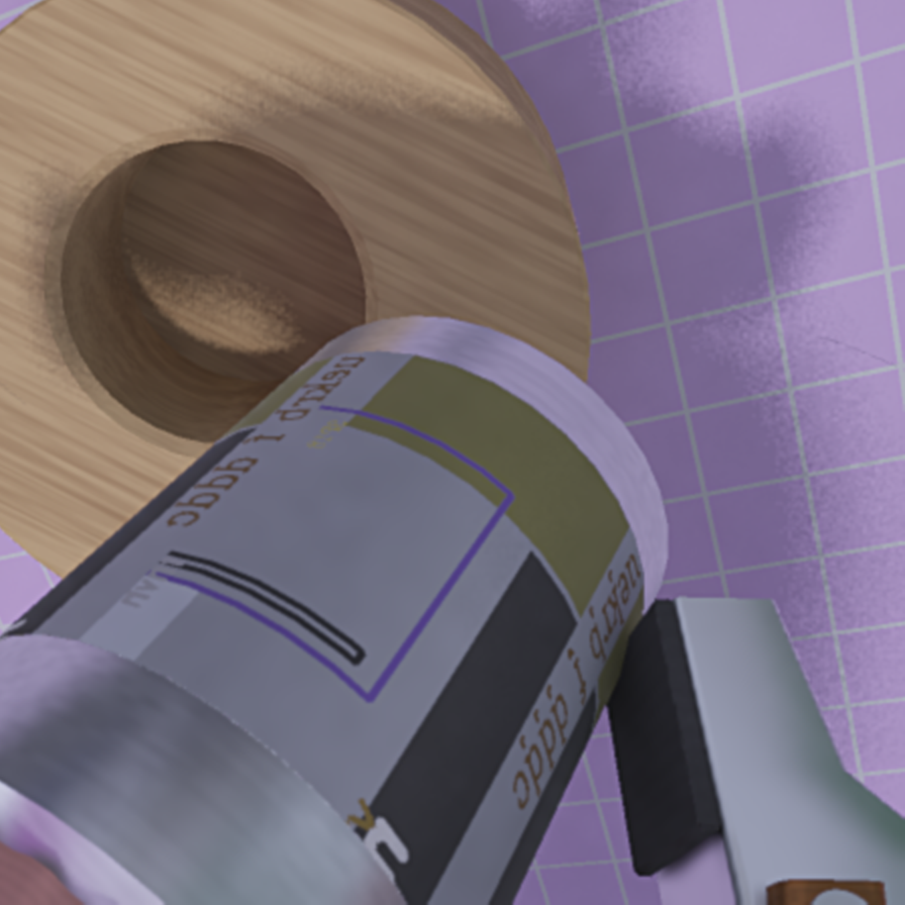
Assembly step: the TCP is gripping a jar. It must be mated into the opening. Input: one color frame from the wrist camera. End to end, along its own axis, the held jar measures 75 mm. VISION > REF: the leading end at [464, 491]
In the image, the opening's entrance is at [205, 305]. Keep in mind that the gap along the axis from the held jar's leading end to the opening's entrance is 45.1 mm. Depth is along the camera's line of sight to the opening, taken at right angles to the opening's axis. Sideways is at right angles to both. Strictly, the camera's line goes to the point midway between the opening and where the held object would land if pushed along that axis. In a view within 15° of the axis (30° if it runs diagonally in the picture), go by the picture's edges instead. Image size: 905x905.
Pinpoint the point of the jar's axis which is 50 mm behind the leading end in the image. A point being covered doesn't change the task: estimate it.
[181, 864]
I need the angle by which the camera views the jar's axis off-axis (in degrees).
42.7°
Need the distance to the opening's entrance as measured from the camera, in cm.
15.7 cm
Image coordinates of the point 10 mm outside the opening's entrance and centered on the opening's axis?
[187, 326]
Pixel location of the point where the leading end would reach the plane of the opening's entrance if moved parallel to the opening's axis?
[476, 347]
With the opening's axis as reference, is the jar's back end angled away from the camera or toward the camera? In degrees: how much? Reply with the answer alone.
away, 17.8°
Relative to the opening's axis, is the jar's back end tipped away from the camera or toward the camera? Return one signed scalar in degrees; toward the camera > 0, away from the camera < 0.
-17.8
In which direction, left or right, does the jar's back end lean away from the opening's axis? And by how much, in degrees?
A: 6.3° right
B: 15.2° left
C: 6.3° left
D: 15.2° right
B
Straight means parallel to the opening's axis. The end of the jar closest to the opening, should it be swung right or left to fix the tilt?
It should be swung left.
